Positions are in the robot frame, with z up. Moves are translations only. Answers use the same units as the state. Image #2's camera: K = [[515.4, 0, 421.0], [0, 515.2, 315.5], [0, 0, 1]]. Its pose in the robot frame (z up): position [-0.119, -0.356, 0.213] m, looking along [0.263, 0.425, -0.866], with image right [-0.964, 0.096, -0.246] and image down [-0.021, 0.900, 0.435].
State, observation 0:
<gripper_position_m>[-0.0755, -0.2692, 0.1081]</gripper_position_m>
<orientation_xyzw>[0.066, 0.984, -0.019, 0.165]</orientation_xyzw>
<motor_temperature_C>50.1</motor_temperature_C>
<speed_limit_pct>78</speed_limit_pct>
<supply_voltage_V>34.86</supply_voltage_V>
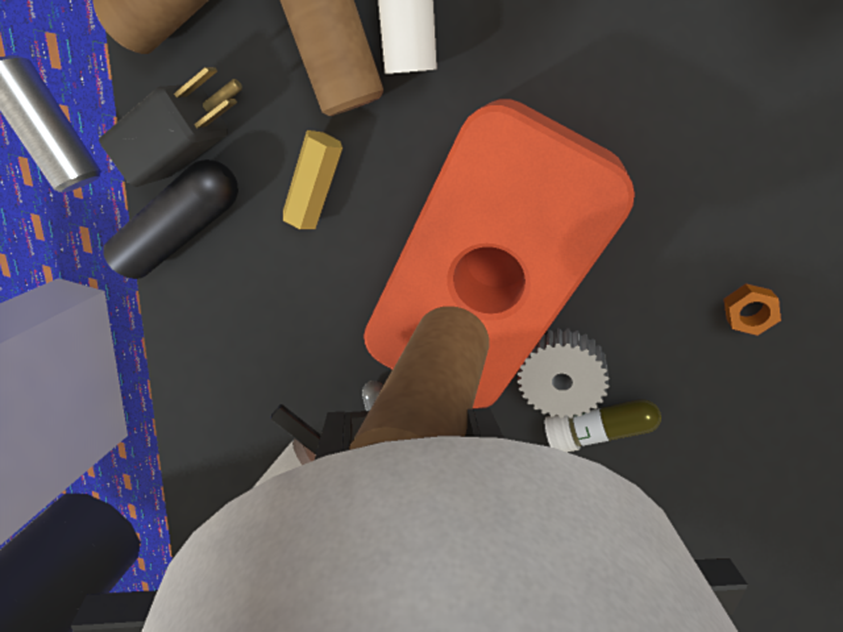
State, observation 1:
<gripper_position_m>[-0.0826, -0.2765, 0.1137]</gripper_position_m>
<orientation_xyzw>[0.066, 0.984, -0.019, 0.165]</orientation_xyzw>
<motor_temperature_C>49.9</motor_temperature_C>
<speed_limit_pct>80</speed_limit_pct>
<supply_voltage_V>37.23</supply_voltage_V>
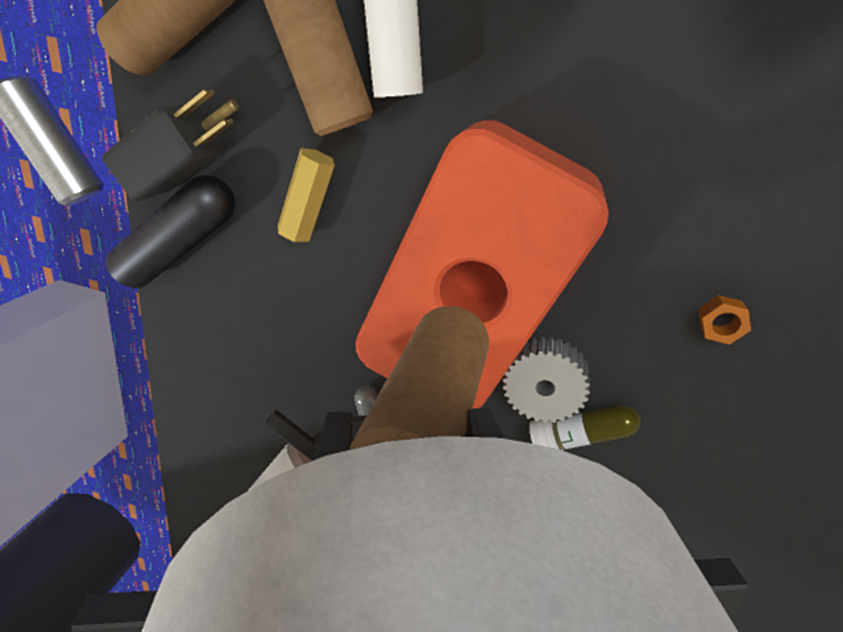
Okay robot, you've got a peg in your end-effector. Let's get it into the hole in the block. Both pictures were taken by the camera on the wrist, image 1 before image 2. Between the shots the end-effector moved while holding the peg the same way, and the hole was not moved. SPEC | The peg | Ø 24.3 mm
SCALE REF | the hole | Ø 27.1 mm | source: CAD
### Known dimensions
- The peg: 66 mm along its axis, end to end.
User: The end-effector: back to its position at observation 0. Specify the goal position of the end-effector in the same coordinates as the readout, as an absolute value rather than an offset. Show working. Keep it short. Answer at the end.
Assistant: Now at [-0.0826, -0.2765, 0.1137]
Move by [0.0071, 0.0073, -0.0056]
x: -0.0826 + 0.0071 = -0.0755
y: -0.2765 + 0.0073 = -0.2692
z: 0.1137 - 0.0056 = 0.1081
Answer: [-0.0755, -0.2692, 0.1081]

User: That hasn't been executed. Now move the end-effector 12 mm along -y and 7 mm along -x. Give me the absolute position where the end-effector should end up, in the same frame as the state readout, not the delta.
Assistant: [-0.0896, -0.2885, 0.1137]

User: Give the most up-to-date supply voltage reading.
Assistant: 37.23 V
